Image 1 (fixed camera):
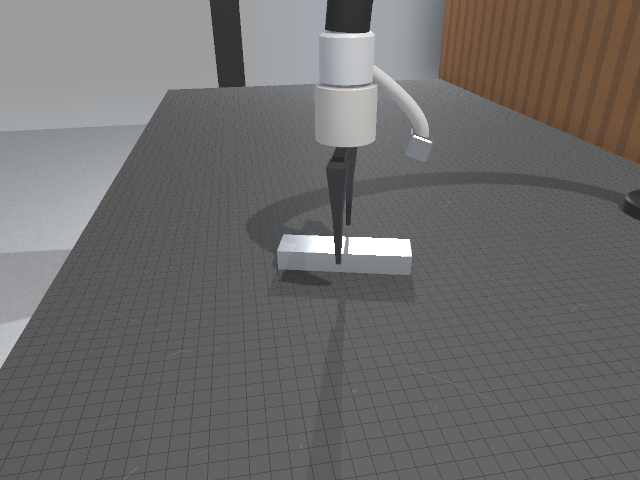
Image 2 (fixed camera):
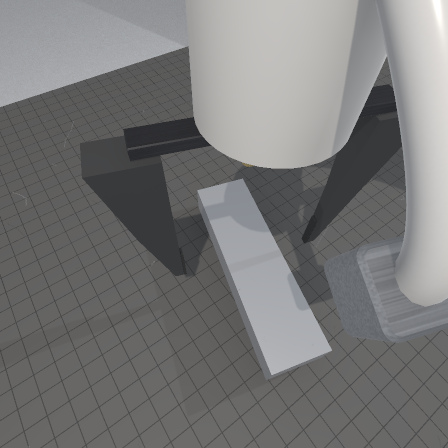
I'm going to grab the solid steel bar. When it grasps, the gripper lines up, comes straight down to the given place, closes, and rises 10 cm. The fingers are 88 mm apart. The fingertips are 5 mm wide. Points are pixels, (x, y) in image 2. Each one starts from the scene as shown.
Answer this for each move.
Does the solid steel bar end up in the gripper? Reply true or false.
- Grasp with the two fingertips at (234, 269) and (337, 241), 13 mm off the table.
false
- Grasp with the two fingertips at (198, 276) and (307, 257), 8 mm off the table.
true
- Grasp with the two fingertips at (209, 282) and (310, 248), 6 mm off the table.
true
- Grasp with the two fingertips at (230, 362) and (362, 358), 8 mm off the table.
false
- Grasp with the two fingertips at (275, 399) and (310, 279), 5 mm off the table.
false
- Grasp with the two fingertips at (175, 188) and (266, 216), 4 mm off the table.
false
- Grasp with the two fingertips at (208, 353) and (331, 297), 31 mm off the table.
false
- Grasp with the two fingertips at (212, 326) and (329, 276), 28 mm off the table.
false
